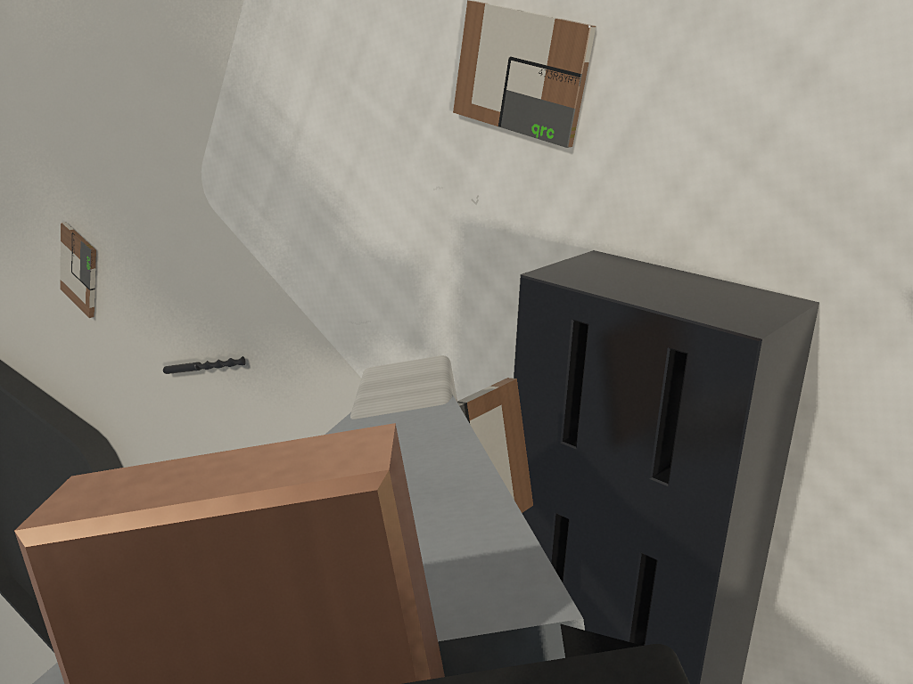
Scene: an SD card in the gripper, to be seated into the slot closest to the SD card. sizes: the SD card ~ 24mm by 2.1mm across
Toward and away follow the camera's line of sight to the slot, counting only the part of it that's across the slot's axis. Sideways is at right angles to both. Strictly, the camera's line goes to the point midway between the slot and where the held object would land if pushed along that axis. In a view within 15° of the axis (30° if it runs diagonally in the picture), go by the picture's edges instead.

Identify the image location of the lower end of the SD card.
(521, 442)
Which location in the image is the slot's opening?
(573, 385)
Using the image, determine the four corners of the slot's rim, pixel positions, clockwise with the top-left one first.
(572, 321), (587, 325), (575, 447), (561, 442)
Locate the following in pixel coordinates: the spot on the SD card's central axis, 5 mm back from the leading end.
(503, 451)
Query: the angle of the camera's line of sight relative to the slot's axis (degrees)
38
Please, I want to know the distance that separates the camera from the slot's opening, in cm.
15.9 cm
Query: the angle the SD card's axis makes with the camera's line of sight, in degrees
44
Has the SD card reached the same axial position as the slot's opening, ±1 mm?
No
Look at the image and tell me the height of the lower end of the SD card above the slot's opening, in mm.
14.9
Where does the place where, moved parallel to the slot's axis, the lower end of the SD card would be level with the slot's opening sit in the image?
(567, 415)
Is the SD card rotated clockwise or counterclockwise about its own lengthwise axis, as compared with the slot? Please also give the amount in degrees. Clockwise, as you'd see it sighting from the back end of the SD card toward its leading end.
13° counterclockwise
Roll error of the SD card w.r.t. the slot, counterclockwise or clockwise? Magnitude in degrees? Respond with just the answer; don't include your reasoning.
13° counterclockwise
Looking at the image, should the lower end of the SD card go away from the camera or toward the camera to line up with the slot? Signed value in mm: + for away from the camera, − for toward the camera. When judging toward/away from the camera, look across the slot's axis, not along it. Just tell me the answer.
-4.8
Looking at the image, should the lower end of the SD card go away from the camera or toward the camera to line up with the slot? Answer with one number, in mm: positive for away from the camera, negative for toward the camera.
-4.8
